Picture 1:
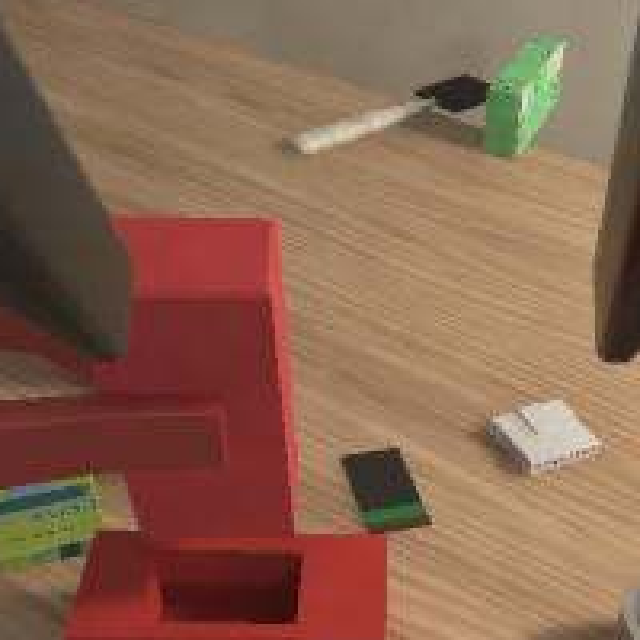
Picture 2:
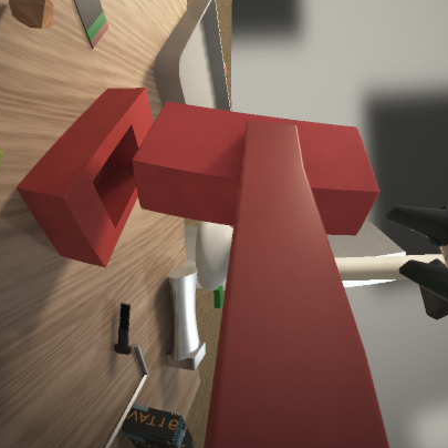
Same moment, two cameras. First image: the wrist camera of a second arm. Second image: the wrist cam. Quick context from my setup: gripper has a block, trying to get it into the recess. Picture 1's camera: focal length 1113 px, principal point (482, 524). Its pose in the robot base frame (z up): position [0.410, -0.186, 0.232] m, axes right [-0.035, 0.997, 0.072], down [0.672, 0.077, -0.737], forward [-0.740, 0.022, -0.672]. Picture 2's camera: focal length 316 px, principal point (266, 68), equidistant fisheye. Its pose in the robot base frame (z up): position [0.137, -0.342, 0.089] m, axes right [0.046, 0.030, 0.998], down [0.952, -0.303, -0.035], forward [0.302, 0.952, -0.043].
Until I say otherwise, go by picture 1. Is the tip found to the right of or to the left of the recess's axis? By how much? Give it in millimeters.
2.5 mm right
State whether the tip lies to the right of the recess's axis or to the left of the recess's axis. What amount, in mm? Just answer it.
2.5 mm right
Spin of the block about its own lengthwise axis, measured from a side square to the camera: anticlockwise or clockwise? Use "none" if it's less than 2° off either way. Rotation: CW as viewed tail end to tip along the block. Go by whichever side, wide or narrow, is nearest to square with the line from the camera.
clockwise
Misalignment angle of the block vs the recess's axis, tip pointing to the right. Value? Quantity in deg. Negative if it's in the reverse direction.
2
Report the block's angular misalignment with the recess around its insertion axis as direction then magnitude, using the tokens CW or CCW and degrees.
CCW 2
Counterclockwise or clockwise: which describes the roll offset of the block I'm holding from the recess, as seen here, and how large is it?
Counterclockwise, 2°.
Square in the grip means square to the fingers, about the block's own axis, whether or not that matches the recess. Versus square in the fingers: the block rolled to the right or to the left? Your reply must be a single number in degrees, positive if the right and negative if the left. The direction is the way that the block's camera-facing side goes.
0
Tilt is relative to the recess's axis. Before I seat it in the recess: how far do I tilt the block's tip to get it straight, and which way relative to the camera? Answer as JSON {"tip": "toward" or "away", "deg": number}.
{"tip": "toward", "deg": 11}
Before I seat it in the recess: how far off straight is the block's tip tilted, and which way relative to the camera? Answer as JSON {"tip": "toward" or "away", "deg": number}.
{"tip": "away", "deg": 11}
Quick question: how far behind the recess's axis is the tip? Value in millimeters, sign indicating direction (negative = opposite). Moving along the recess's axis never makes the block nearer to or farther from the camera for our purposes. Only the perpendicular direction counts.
12.6
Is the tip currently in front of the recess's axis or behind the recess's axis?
behind
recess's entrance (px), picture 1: (222, 585)
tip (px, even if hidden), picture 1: (223, 502)
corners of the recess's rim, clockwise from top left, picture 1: (153, 549), (303, 552), (296, 623), (135, 621)
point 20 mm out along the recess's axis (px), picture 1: (215, 528)
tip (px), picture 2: (152, 151)
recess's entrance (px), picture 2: (122, 174)
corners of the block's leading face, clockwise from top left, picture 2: (164, 104), (166, 146), (139, 204), (132, 159)
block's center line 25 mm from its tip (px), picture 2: (215, 163)
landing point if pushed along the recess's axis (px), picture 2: (113, 149)
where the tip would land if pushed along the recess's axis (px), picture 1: (228, 550)
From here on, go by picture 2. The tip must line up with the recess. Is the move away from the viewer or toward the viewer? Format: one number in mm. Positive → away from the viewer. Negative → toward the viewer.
8.3
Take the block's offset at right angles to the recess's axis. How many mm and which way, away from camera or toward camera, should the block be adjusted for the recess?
8.3 mm away from the camera.
